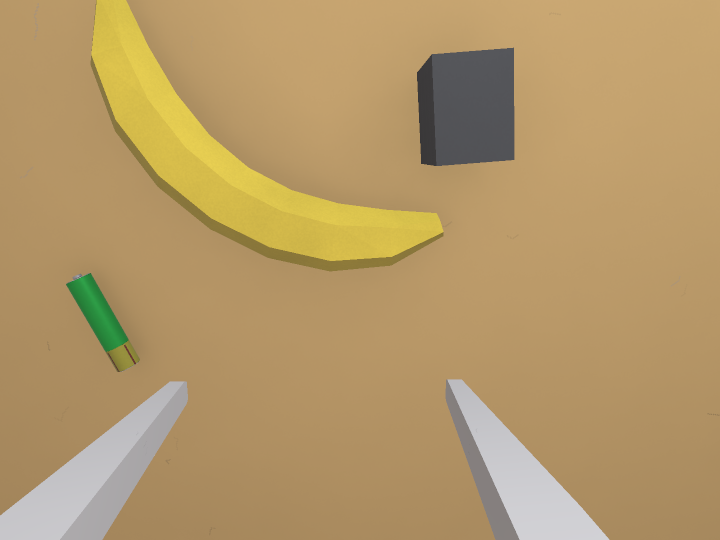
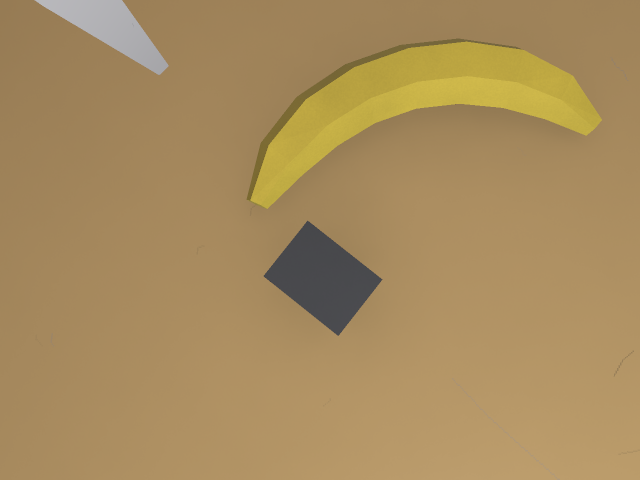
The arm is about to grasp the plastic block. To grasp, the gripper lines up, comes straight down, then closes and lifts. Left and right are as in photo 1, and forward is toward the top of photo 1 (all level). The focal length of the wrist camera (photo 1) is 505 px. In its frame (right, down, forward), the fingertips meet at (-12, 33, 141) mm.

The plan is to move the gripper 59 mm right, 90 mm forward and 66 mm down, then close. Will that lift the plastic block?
Yes.

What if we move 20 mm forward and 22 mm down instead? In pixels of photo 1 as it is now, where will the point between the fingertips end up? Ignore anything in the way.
(320, 298)

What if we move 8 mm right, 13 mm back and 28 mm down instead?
(347, 387)

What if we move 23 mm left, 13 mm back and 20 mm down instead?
(250, 397)

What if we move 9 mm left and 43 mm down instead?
(300, 335)

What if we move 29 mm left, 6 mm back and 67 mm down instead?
(257, 329)

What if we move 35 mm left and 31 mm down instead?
(220, 347)
